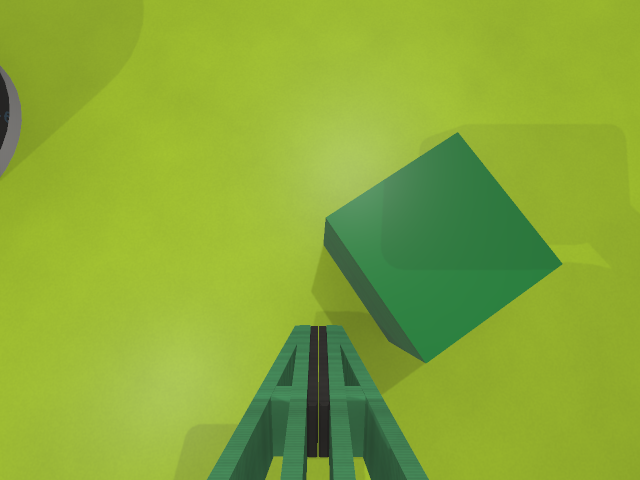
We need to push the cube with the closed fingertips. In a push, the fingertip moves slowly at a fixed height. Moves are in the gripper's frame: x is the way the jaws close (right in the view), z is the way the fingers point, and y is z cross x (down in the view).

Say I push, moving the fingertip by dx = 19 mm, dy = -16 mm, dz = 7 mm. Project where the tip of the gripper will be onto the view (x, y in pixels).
[380, 285]

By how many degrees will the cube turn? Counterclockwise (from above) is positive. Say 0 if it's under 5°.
0

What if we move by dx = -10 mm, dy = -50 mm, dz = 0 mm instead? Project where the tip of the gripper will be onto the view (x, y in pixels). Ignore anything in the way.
[280, 174]
